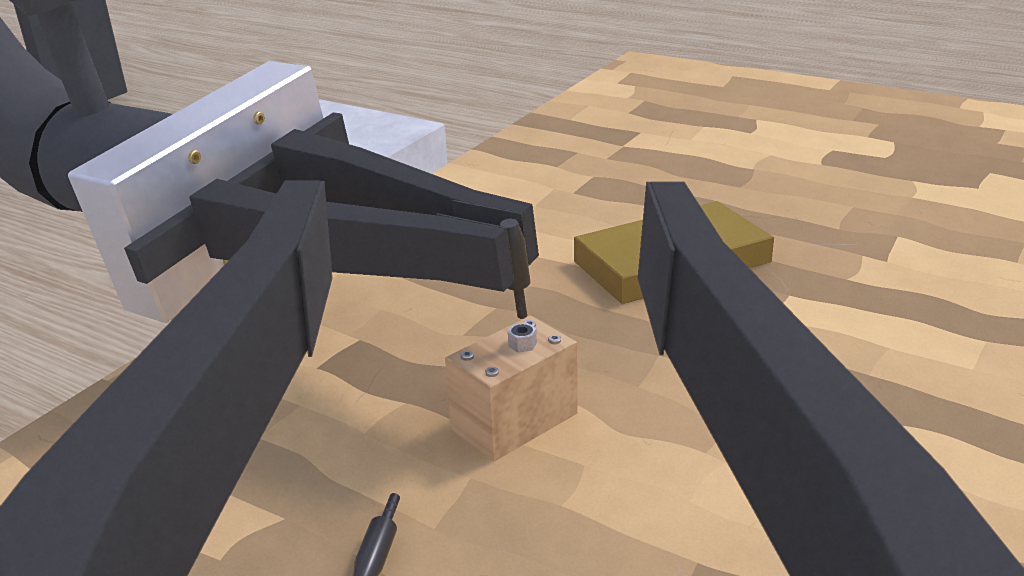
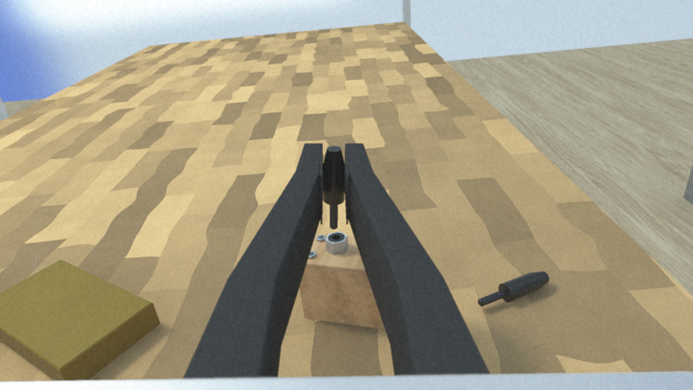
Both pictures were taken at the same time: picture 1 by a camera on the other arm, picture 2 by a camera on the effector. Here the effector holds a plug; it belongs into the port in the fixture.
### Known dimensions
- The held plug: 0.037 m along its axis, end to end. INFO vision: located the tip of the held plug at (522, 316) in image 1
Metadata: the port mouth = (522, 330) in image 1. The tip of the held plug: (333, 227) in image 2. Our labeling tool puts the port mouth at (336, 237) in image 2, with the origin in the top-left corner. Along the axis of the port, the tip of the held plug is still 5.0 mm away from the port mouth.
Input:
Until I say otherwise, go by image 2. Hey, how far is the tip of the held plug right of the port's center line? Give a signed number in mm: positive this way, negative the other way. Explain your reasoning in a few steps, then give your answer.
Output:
Tip at (333, 227), port at (336, 237)
Gap along the axis ≈ 5.0 mm
Pushed straight in, it lands at (334, 237)
Its miss has a component of 1.5 px left
Scale that way ≈ 2.29 px/mm
Offset = 1.5 / 2.29 = 0.7 mm
Final answer: -0.7
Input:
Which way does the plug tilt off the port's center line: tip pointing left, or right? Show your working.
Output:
Tip at (333, 227)
30 mm back along its center line: (333, 165)
If it were straight, that would be at (326, 164)
The difference has a component of 7.4 px right
At about 2.5 px/mm, that's 7.4 / 2.5 = 3.0 mm
Its tail end leans asin(3.0 / 30) = 6° that way, so its tip points left
Final answer: Left
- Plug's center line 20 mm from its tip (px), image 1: (515, 268)
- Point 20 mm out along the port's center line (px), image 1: (520, 279)
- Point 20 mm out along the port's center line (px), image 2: (331, 197)
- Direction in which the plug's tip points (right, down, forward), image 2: [-0.02, 0.87, 0.50]
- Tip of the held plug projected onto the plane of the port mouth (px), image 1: (522, 329)
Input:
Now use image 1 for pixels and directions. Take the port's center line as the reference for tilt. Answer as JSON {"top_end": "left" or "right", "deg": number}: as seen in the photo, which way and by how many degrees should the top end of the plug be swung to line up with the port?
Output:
{"top_end": "right", "deg": 5}
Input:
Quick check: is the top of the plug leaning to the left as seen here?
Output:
Yes.
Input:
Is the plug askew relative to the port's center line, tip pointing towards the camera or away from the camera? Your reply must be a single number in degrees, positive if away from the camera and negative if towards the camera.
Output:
4
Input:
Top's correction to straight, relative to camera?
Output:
4° away from the camera.
